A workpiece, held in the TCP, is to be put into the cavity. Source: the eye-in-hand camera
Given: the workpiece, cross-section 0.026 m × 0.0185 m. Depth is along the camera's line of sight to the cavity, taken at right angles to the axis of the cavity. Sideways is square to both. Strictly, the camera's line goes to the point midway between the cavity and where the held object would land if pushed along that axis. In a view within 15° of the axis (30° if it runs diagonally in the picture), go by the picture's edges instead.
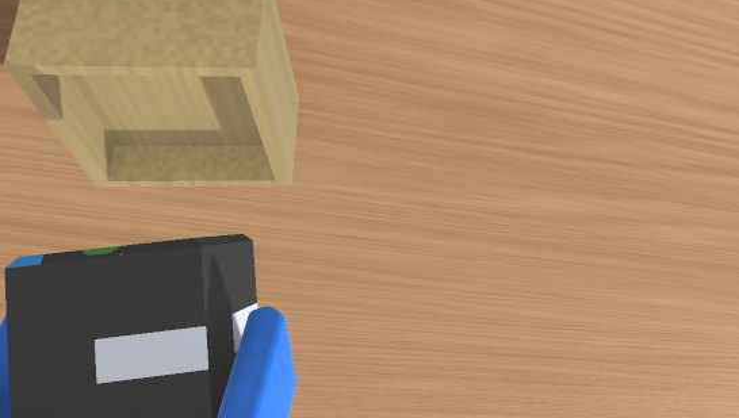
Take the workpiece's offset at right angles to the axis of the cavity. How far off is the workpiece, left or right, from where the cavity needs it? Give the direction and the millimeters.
0.7 mm left
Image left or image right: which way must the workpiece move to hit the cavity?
Image right
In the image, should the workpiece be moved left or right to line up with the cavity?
Right
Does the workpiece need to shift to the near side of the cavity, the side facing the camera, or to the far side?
far
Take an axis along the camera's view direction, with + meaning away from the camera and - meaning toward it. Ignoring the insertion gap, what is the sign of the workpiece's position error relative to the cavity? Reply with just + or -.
-
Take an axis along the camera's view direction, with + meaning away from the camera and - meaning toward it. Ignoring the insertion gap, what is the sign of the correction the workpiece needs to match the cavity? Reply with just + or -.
+
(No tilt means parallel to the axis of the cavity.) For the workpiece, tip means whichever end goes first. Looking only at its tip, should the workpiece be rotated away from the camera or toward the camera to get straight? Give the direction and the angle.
Away from the camera, 18.8°
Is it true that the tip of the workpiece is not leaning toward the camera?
No
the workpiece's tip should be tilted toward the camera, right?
no
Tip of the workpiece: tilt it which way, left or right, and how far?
11.2° to the right
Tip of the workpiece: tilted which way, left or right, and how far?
11.2° to the left
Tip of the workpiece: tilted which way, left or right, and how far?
11.2° to the left
